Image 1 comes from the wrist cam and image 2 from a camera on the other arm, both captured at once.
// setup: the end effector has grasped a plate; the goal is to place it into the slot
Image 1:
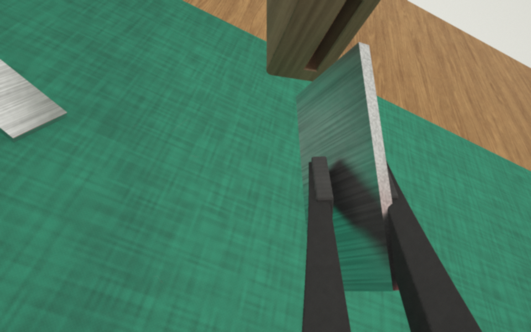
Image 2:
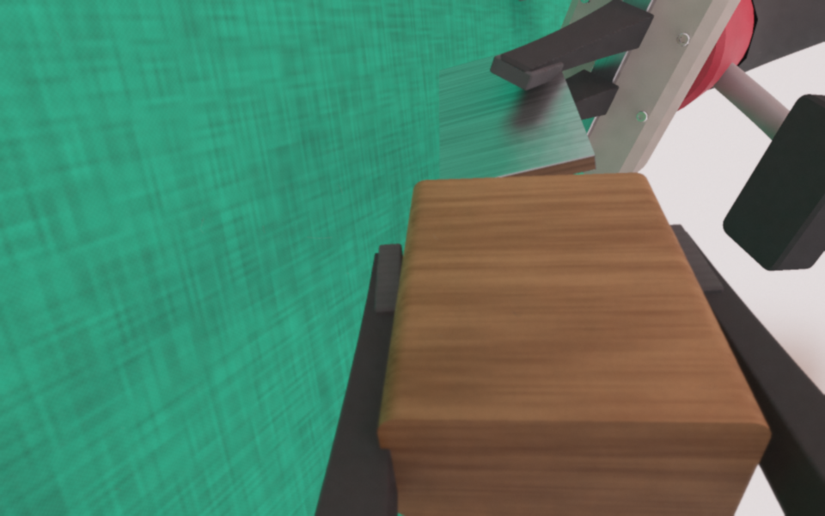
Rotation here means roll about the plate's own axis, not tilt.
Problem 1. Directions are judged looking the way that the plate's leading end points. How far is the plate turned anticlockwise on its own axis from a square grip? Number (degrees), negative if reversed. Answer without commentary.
-31
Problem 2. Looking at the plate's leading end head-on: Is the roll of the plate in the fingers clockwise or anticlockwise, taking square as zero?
anticlockwise
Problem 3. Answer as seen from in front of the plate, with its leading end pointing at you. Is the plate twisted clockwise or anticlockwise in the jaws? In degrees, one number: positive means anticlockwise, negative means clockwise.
31
